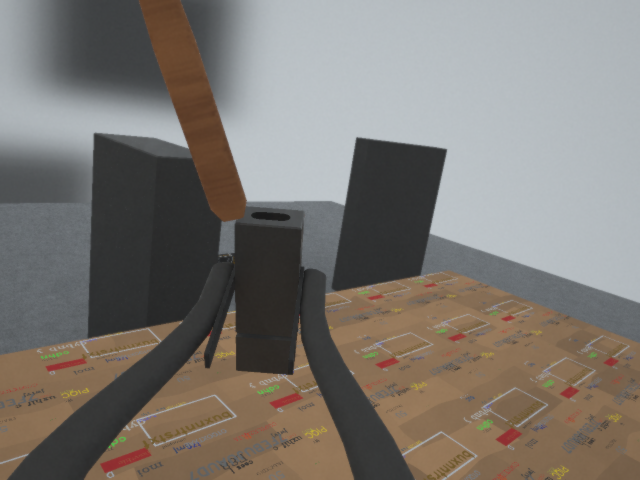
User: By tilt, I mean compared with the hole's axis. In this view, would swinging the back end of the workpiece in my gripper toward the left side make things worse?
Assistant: Yes
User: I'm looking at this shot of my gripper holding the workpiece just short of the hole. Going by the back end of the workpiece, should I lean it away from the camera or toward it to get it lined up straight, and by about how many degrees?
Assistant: Toward the camera, 3°
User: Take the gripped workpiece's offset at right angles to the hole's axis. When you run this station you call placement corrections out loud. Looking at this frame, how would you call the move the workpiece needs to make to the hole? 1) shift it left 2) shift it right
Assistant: 2
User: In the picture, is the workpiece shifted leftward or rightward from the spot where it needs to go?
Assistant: It's shifted leftward.
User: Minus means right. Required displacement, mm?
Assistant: -9.9 mm
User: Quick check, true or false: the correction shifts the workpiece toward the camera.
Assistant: False
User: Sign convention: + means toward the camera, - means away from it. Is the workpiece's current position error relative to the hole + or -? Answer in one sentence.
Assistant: The error is +.
